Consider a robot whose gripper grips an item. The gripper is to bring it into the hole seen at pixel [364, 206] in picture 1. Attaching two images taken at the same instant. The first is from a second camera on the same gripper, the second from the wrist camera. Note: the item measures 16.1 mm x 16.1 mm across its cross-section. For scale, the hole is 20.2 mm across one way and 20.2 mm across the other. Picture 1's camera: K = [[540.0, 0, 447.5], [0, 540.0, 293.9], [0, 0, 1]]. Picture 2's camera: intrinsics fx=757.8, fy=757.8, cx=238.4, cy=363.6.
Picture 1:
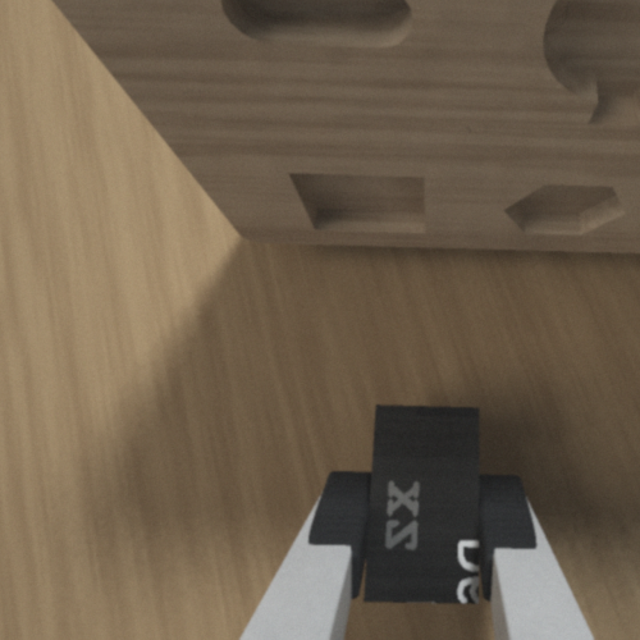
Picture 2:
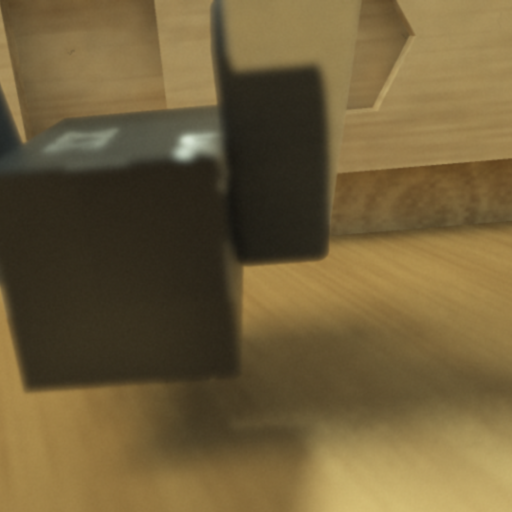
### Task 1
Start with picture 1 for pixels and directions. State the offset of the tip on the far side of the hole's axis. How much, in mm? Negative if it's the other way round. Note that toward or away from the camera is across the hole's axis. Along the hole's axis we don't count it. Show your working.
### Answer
Tip at x=427, y=410, hole at x=364, y=206
Gap along the axis ≈ 32.1 mm
Pushed straight in, it lands at x=431, y=235
Its miss has a component of 25.7 px further from the camera
Scale that way ≈ 2.43 px/mm
Offset = 25.7 / 2.43 = 10.6 mm
Answer: +10.6

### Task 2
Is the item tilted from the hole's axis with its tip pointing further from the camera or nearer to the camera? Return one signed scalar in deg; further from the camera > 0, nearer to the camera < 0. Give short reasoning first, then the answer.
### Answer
If it were straight, the item would be seen about 84° from end-on
It's seen about 85° from end-on
Its rear end leans 85 - 84 = 1° further from the camera, so its tip points nearer to the camera
Answer: -1

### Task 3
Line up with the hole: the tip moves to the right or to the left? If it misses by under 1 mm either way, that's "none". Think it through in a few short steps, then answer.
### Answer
Tip at x=427, y=410, hole at x=364, y=206
Gap along the axis ≈ 32.1 mm
Pushed straight in, it lands at x=431, y=235
Its miss has a component of 68.6 px to the right
Scale that way ≈ 5.67 px/mm
Offset = 68.6 / 5.67 = 12.1 mm
Answer: left
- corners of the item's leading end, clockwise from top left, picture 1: x=375, y=404, x=479, y=407, x=471, y=415, x=383, y=413
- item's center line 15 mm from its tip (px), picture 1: x=424, y=505
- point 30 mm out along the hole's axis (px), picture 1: x=352, y=387
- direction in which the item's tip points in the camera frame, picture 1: [0.02, -0.96, 0.29]
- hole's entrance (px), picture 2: x=87, y=66
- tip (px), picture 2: x=157, y=193
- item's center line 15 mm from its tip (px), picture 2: x=138, y=233
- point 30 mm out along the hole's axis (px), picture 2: x=30, y=83
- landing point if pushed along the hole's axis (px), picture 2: x=180, y=145

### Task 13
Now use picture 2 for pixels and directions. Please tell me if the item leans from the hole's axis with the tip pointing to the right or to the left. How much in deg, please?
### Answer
1 degree right
